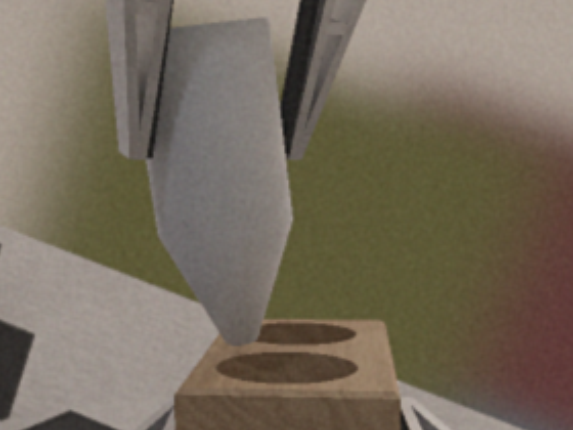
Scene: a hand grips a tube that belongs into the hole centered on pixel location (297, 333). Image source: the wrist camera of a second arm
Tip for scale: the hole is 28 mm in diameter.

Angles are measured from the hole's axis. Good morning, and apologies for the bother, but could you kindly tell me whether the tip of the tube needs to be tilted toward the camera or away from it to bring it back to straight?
Toward
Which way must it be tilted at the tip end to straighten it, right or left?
left
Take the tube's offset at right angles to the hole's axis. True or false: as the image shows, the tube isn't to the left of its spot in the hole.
False
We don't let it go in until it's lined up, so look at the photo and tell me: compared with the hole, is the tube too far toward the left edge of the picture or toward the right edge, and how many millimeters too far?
Toward the left edge, 12.2 mm
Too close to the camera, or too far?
Too close.
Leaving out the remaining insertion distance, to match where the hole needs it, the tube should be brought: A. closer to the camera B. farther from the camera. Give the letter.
B
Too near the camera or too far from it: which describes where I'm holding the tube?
Too near the camera.
